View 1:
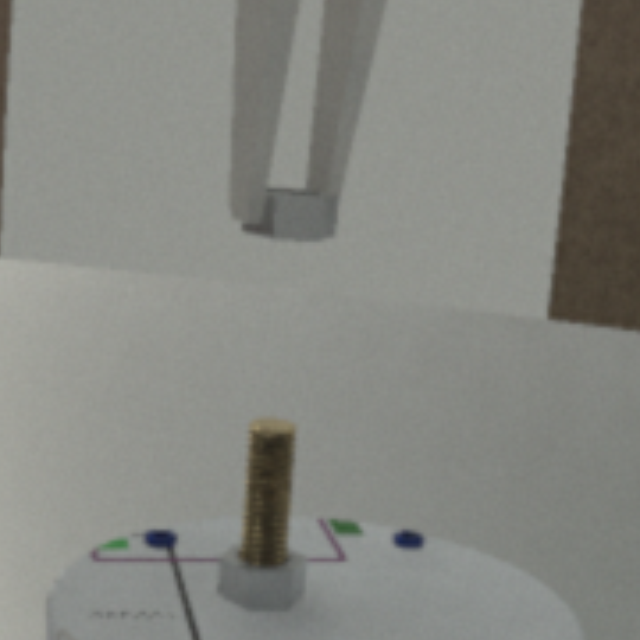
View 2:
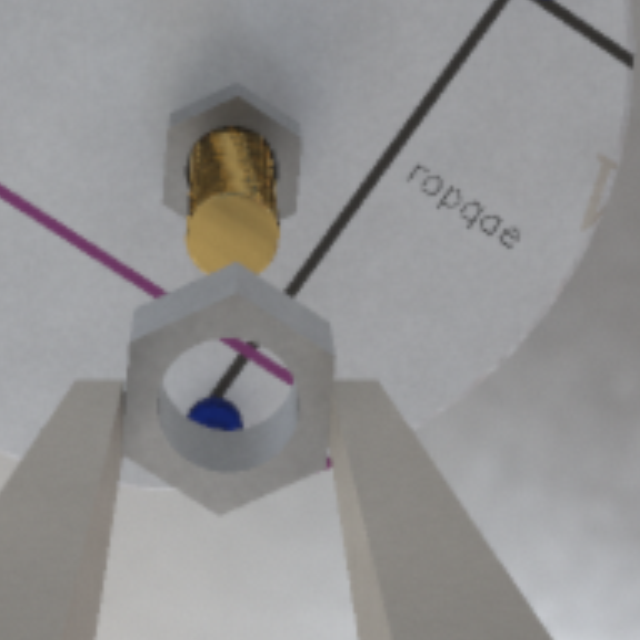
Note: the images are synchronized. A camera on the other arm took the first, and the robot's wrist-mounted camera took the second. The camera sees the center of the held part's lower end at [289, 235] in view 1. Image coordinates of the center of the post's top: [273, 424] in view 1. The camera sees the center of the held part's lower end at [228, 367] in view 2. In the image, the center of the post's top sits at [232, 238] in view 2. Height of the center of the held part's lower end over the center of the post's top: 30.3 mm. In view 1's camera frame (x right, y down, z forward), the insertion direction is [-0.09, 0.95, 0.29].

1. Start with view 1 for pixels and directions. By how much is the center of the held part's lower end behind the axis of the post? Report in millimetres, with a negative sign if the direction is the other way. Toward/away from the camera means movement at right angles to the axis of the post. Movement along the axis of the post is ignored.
0.3
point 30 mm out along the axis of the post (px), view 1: [287, 237]
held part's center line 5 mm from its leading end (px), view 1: [291, 203]
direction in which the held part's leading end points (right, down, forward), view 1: [-0.09, 0.95, 0.29]
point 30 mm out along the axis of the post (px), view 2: [234, 365]
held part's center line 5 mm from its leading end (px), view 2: [228, 395]
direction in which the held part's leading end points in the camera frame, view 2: [0.00, -0.18, 0.98]
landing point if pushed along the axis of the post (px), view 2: [227, 238]
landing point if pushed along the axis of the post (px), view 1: [274, 423]
